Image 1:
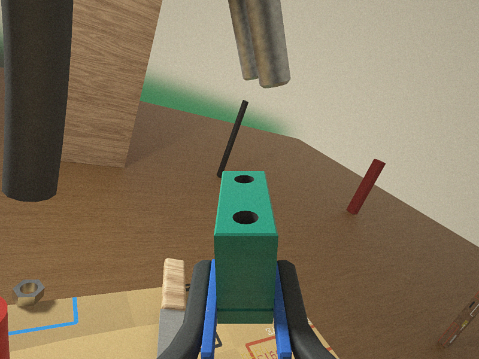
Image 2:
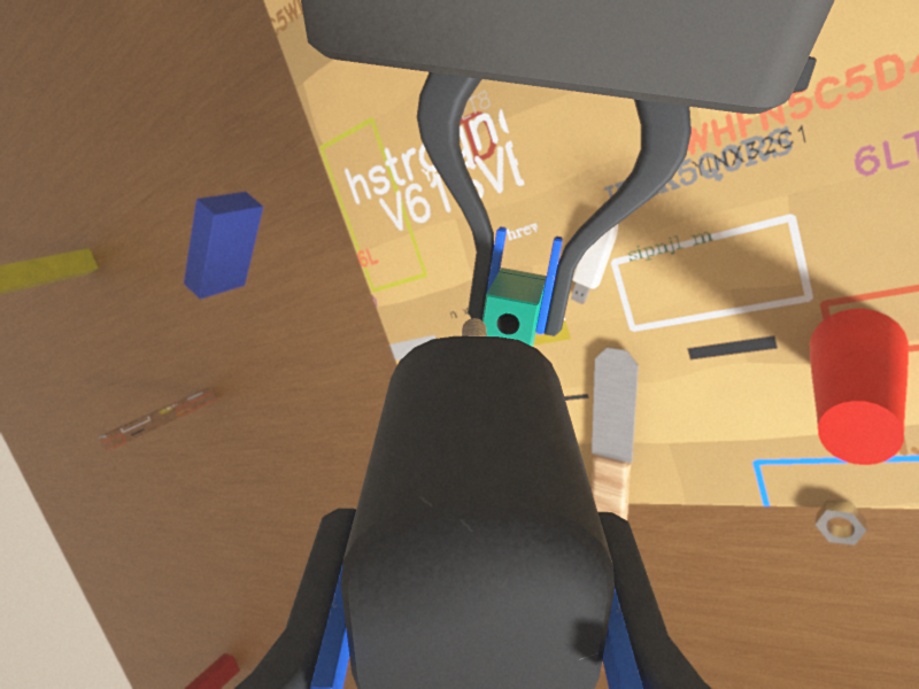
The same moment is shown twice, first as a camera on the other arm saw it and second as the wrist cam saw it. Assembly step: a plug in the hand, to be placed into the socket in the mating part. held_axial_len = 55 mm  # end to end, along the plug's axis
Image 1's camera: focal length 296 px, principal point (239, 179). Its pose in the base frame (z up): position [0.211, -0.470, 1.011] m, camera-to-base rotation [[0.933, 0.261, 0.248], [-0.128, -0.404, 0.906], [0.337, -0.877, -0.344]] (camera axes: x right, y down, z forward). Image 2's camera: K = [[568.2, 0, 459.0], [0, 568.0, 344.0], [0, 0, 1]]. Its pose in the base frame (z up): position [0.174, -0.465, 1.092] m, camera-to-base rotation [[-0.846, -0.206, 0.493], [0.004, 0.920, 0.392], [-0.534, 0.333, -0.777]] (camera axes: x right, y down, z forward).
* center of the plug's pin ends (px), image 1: (262, 81)
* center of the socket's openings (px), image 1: (244, 195)
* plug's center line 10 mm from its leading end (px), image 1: (251, 15)
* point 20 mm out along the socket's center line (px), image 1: (245, 108)
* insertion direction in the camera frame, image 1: [0.00, 0.91, 0.41]
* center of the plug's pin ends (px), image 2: (473, 374)
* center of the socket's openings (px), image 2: (501, 361)
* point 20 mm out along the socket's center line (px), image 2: (487, 402)
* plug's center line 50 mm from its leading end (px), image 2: (475, 599)
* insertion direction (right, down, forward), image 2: [0.22, -0.38, 0.90]
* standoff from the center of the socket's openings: 26.2 mm
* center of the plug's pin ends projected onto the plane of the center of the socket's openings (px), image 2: (495, 325)
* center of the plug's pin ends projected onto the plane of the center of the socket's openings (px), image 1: (258, 214)
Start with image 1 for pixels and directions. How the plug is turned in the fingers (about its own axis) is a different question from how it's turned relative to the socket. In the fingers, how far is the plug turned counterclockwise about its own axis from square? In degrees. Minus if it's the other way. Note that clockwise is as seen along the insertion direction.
0
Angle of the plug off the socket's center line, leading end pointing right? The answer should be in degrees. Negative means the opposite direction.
12
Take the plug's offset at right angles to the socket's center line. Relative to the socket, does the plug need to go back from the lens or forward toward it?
Back from the lens, 8.5 mm.
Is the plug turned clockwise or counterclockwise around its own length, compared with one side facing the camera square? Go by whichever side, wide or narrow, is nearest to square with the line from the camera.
counterclockwise
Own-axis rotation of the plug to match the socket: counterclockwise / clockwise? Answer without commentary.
clockwise
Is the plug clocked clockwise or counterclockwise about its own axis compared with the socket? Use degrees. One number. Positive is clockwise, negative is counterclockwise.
-7
